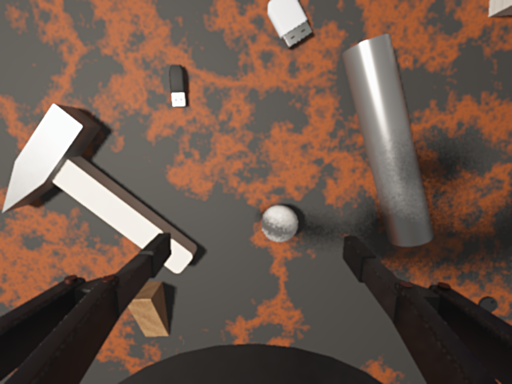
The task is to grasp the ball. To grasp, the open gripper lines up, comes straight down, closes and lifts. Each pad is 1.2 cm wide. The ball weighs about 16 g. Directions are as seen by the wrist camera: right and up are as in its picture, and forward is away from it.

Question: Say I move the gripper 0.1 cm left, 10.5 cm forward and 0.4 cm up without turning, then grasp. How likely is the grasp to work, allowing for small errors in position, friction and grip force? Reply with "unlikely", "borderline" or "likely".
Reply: borderline
